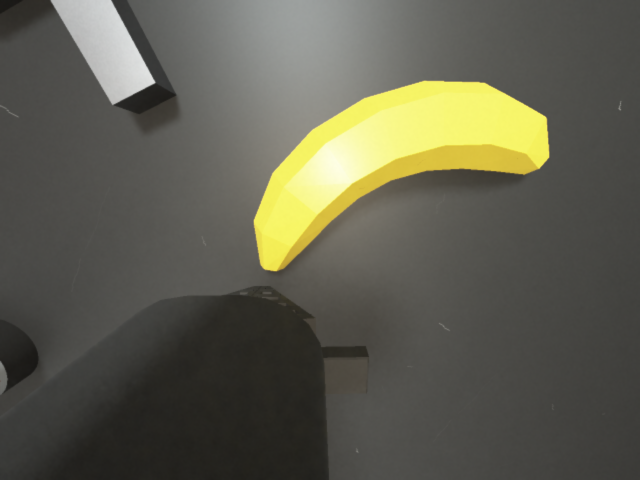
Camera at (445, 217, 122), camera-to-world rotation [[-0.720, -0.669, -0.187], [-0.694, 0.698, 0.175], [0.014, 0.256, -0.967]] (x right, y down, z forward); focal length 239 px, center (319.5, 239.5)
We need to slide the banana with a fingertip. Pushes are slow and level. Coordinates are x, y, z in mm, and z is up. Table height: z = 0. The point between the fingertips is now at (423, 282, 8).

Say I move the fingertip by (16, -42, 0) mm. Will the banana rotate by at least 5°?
Yes.

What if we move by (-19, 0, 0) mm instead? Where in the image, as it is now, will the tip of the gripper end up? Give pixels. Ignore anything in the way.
(289, 319)

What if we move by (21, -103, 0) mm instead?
(378, 112)
